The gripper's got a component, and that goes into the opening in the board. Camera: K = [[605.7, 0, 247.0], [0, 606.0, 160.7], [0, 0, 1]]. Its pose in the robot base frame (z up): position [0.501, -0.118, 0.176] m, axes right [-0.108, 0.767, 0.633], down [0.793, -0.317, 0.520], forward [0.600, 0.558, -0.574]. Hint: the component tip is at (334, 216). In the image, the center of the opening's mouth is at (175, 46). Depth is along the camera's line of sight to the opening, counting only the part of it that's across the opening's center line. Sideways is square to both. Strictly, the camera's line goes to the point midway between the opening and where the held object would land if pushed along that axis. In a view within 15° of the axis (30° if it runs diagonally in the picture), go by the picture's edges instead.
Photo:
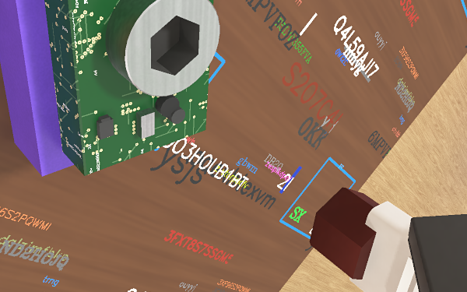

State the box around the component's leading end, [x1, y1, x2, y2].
[310, 187, 358, 244]

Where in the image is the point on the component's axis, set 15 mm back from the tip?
(387, 256)

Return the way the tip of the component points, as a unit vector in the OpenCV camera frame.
[-0.64, -0.48, 0.60]

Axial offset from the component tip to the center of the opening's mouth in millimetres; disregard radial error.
69 mm

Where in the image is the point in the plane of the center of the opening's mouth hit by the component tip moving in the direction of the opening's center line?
(160, 77)

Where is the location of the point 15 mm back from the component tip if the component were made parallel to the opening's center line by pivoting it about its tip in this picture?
(387, 258)

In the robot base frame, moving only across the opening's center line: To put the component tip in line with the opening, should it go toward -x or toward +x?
-x

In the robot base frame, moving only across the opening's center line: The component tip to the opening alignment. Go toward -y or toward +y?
+y

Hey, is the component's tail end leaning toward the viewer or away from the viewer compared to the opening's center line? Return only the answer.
toward

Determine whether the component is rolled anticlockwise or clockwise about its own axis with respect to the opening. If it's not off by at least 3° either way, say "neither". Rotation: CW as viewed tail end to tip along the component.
clockwise

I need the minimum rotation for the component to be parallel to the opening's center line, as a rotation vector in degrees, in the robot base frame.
[0, 3, 0]

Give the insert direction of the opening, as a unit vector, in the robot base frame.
[0.00, 0.00, -1.00]
